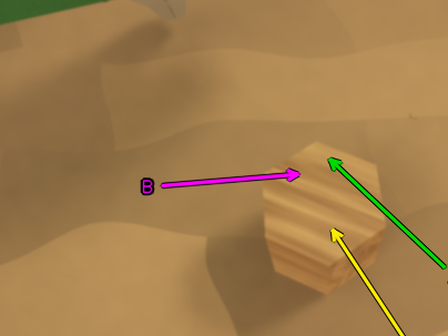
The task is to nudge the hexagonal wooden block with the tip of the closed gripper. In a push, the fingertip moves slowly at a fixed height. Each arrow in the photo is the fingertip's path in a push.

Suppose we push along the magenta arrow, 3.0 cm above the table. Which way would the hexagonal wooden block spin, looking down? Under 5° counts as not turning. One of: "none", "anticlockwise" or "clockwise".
clockwise
